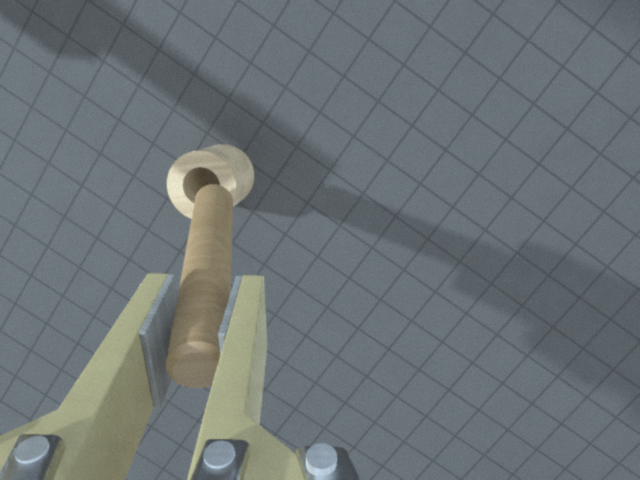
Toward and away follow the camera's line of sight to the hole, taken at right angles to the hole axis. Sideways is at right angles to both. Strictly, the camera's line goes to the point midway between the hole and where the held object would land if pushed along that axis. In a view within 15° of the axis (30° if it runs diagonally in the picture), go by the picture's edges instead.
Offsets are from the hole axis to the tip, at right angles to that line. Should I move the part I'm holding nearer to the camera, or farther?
I should move it farther.
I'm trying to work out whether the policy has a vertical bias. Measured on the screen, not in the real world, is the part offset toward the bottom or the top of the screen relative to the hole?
Bottom
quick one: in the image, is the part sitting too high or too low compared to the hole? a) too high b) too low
b
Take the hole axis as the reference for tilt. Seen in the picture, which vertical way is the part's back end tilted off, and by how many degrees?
Down, 19°
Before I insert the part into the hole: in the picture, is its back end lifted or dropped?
Dropped
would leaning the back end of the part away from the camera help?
yes
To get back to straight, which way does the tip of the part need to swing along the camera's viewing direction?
Toward the camera
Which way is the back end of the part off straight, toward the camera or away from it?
Toward the camera, by 3°.
